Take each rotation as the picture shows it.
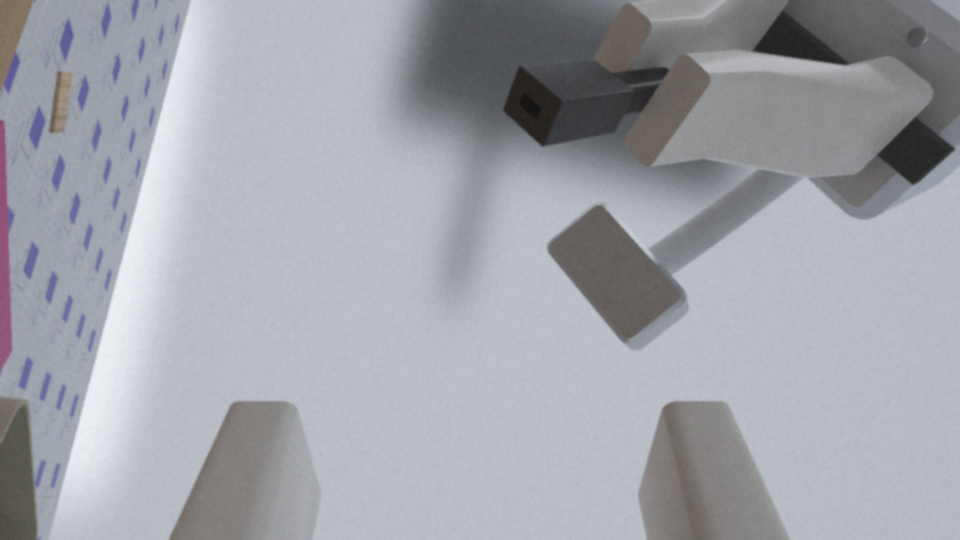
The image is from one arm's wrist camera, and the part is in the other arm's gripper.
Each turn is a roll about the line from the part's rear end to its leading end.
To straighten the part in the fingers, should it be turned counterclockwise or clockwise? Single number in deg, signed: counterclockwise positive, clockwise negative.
-6
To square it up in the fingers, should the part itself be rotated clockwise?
yes
